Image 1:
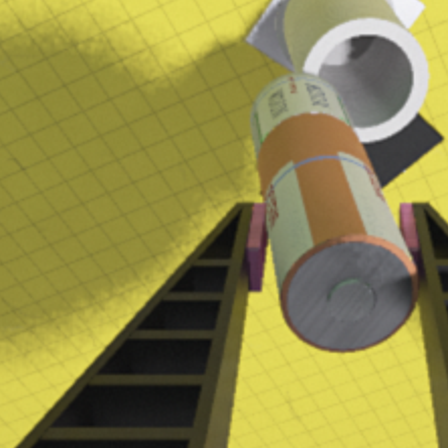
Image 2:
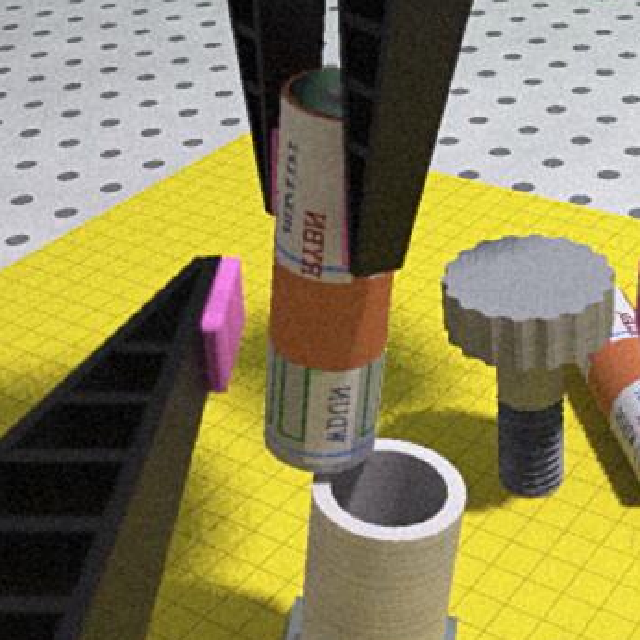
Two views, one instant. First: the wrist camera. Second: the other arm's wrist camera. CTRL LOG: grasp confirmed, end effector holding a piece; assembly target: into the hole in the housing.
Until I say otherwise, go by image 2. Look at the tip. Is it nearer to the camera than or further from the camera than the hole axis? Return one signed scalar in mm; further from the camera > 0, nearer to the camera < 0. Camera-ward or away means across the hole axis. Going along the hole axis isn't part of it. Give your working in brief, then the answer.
Image 2: tip at (319, 437), hole at (389, 487)
Image 1: tip at (298, 118), hole at (365, 82)
Let g be the gap along the axis, d the offset away from image 2's camera, and s the offset to the right in image 2
s ≈ -13.8 mm
In image 2 it looks 7.6 mm out along the axis: 0.77 g + 0.64 d + 0.02 s = 7.6
In image 1 it looks 0.1 mm out along the axis: 0.37 g - 0.8 d - 0.48 s = 0.1
Solving: g = 2.5 mm, d = 9.3 mm
=> 9.3
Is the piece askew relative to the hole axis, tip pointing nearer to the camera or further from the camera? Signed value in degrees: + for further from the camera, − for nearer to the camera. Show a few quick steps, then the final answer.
If it were straight, the piece would be seen about 52° from end-on
It's seen about 51° from end-on
Its tail end leans 52 - 51 = 1° nearer to the camera, so its tip points further from the camera
=> 1
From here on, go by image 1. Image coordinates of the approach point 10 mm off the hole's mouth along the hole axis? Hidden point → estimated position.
(373, 98)
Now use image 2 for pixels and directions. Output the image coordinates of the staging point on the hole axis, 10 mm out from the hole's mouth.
(394, 444)
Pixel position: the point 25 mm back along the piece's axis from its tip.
(328, 327)
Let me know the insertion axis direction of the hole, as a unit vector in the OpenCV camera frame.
[-0.11, 0.86, 0.50]
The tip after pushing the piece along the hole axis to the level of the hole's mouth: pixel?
(318, 448)
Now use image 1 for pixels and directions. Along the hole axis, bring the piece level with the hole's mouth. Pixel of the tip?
(296, 113)
